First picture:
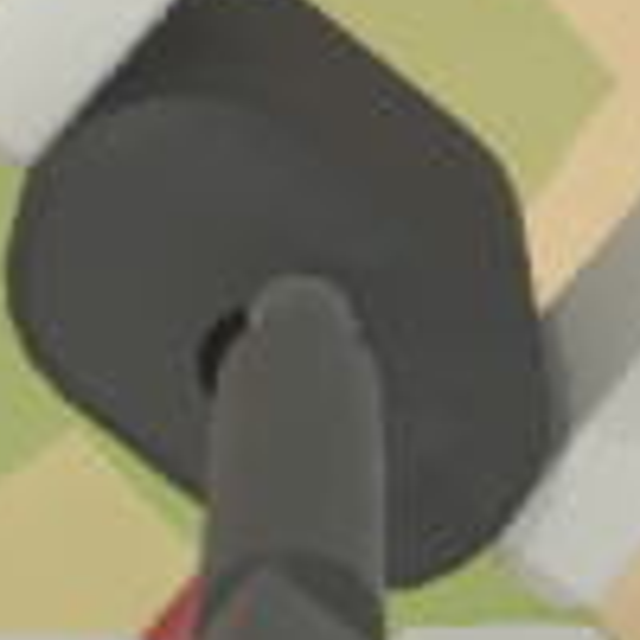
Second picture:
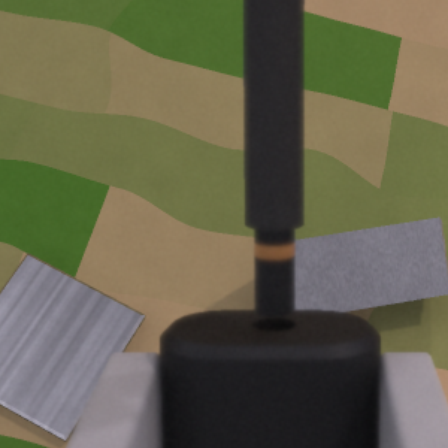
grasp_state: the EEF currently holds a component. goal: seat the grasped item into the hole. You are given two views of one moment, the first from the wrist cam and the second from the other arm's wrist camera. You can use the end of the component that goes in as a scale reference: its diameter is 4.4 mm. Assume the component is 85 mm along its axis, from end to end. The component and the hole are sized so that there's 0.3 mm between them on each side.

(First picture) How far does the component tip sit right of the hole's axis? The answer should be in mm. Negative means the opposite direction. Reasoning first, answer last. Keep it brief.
Leading end at [300, 324], hole at [257, 364]
Gap along the axis ≈ 2.6 mm
Pushed straight in, it lands at [301, 307]
Its miss has a component of 41.0 px right
Scale that way ≈ 23.96 px/mm
Offset = 41.0 / 23.96 = 1.7 mm
Answer: 1.7
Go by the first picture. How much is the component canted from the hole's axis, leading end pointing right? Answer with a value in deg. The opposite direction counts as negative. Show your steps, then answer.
Leading end at [300, 324]
30 mm back along its center line: [292, 553]
If it were straight, that would be at [292, 553]
The difference has a component of 0.0 px right
At about 28.56 px/mm, that's 0.0 / 28.56 = 0.0 mm
Its rear end leans asin(0.0 / 30) = 0° that way
Answer: 0
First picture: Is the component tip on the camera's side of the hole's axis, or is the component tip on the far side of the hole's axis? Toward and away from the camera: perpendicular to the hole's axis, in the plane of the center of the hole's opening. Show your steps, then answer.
The first picture: leading end at [300, 324], hole at [257, 364]
The second picture: leading end at [274, 311], hole at [274, 324]
Let g be the gap along the axis, d the offset away from the first picture's camera, and s the offset to the right in the first picture
s ≈ 1.7 mm
In the first picture it looks -1.8 mm out along the axis: 0.28 g + 0.96 d - 0.01 s = -1.8
In the second picture it looks 1.5 mm out along the axis: 0.95 g + 0.25 d - 0.18 s = 1.5
Solving: g = 2.6 mm, d = -2.6 mm
Answer: Camera's side
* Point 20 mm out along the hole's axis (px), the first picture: [247, 510]
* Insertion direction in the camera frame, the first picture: [0.00, -0.18, 0.98]
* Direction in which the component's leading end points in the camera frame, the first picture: [0.00, -0.18, 0.98]
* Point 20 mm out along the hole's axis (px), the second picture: [273, 151]
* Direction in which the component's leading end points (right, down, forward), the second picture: [0.00, 0.98, 0.18]
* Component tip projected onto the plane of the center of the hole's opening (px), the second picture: [274, 333]
